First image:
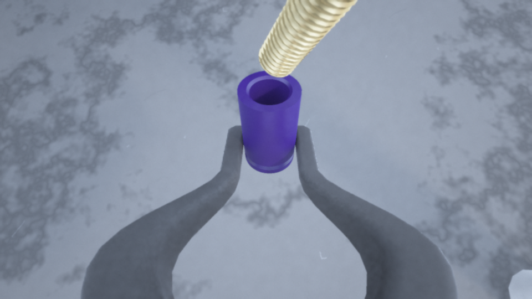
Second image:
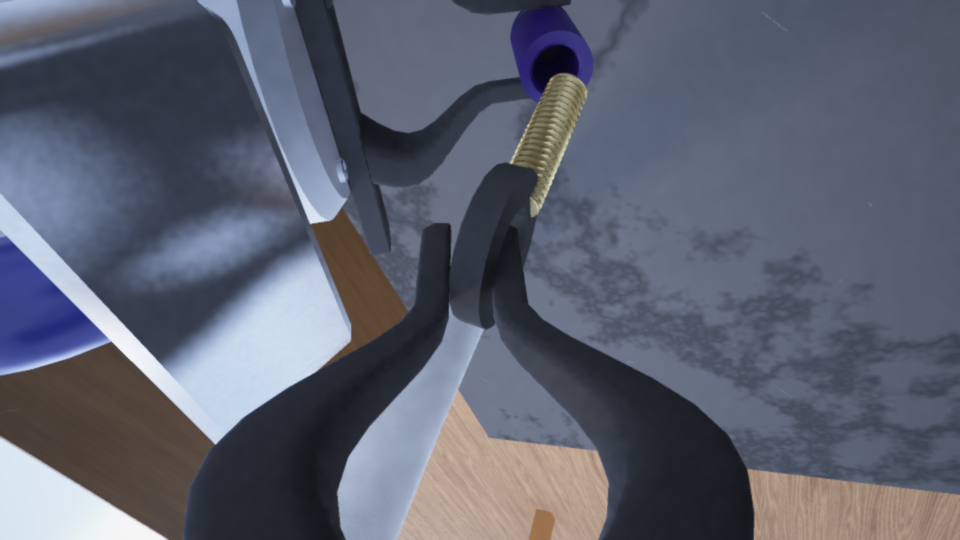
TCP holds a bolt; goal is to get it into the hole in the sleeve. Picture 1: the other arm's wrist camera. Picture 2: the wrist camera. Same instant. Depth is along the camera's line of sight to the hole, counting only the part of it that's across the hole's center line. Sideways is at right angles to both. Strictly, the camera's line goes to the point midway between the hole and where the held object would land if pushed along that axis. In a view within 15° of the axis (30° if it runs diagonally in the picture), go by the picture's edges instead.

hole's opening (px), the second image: [556, 70]
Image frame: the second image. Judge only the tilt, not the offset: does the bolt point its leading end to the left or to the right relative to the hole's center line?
right
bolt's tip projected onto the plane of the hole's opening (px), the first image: [275, 86]
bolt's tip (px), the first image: [276, 60]
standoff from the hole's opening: 6.5 mm
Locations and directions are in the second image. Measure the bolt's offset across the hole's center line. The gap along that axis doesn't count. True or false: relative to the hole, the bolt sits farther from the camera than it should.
True
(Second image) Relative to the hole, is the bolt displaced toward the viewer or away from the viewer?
Away from the viewer
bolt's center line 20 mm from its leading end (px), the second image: [531, 171]
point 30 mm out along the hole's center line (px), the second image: [587, 142]
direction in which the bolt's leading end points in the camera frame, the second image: [0.38, -0.85, 0.37]
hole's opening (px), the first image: [269, 89]
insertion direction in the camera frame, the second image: [-0.04, -0.68, 0.73]
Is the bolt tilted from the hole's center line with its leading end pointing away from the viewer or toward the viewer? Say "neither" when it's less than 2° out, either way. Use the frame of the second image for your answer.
toward
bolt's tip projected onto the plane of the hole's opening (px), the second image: [562, 77]
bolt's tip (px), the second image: [567, 89]
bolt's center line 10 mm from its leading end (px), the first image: [298, 30]
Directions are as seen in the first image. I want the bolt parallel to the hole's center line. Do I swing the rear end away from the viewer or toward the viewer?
away
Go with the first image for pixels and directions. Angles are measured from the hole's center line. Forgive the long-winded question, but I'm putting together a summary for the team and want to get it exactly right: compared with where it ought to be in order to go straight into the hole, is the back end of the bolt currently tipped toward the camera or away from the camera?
Toward
